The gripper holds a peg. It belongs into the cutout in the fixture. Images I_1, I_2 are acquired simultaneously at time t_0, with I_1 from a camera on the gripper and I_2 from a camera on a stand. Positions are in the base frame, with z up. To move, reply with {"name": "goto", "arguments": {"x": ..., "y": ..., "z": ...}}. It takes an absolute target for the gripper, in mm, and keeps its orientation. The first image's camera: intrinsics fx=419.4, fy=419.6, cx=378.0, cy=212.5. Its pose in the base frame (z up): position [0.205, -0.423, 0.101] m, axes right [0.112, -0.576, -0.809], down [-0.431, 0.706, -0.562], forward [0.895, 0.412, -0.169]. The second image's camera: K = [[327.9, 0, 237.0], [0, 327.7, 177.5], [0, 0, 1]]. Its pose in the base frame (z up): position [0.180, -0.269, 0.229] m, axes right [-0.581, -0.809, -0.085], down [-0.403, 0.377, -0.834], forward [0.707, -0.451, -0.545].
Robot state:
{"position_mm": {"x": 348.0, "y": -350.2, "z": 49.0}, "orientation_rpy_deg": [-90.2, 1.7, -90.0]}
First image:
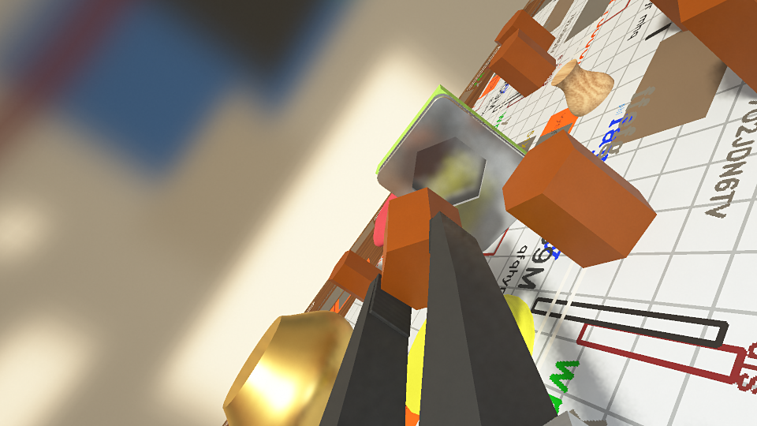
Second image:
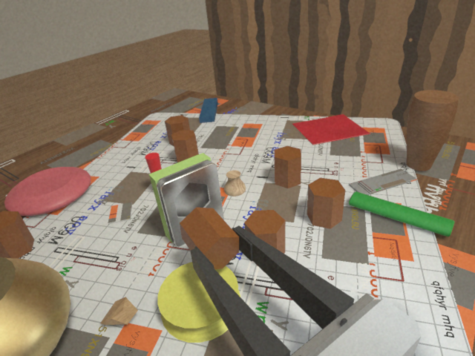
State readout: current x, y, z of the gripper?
{"x": 348.0, "y": -350.2, "z": 49.0}
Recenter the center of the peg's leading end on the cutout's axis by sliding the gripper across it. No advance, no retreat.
{"name": "goto", "arguments": {"x": 348.0, "y": -365.6, "z": 43.3}}
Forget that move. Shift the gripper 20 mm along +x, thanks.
{"name": "goto", "arguments": {"x": 368.0, "y": -350.2, "z": 49.0}}
